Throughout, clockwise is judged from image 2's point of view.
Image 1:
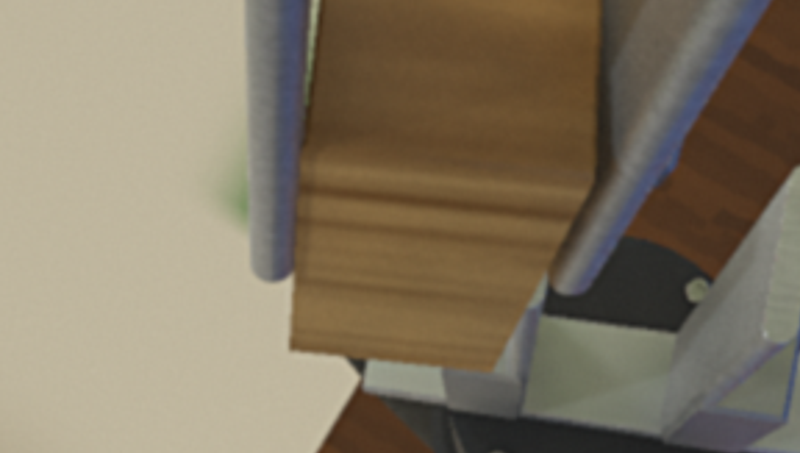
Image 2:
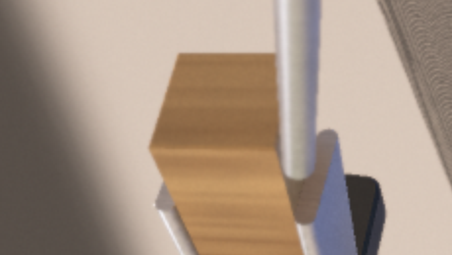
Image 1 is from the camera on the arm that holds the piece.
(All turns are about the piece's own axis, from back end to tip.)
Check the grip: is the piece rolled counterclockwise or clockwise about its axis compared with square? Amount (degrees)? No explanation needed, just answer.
4 deg counterclockwise

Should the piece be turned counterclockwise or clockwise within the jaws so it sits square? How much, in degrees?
4 deg clockwise
